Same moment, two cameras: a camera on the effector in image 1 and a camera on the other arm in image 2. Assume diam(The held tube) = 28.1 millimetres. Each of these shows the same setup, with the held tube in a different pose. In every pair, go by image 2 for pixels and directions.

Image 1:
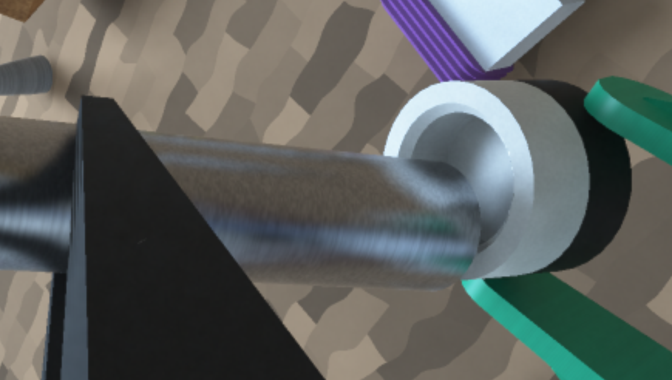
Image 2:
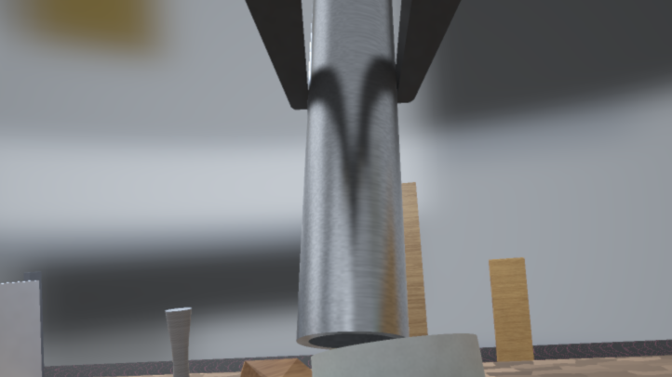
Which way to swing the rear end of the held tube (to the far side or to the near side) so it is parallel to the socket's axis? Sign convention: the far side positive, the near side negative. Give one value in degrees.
-4
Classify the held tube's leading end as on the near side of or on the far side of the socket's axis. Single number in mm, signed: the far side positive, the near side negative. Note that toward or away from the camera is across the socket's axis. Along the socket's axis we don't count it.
-3.0
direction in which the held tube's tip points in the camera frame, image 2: [0.01, 0.91, -0.41]
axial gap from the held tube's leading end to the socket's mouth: 2.4 mm

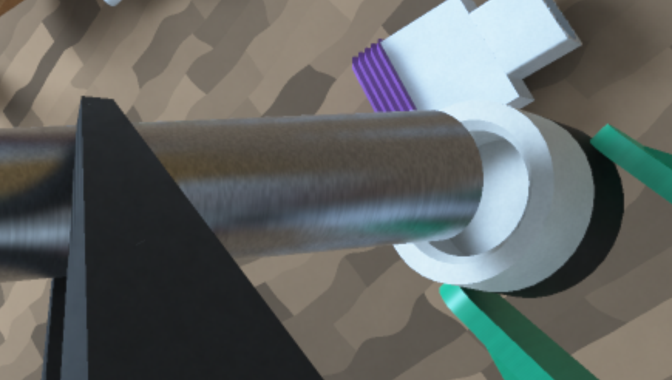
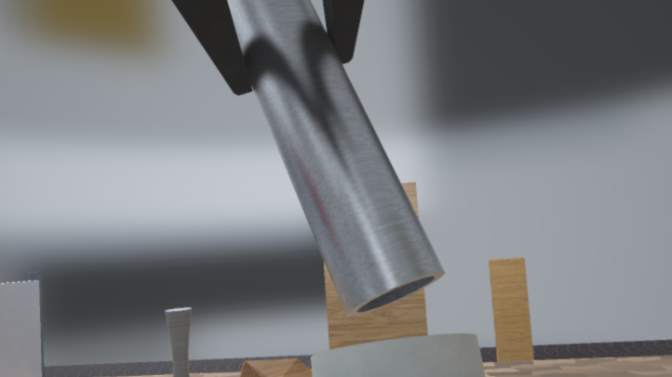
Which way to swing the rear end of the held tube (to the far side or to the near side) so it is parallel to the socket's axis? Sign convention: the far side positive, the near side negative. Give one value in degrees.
3
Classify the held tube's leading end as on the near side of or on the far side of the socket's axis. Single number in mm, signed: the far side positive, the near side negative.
-1.1
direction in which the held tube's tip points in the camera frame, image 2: [0.39, 0.87, -0.29]
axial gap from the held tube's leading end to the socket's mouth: 13.1 mm

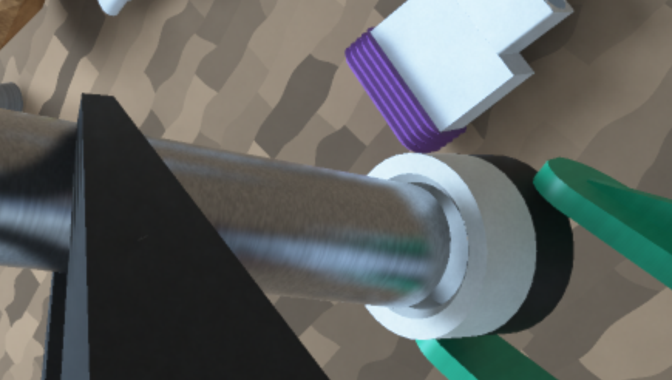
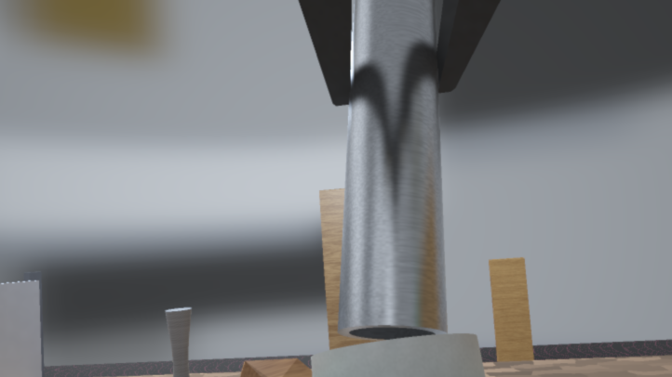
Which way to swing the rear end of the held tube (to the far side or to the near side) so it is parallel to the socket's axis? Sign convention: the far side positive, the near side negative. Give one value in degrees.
-2
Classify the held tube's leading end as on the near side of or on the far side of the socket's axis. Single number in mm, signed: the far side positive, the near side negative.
0.2
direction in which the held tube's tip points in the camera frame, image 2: [-0.03, 0.93, -0.37]
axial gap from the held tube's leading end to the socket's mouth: 3.4 mm
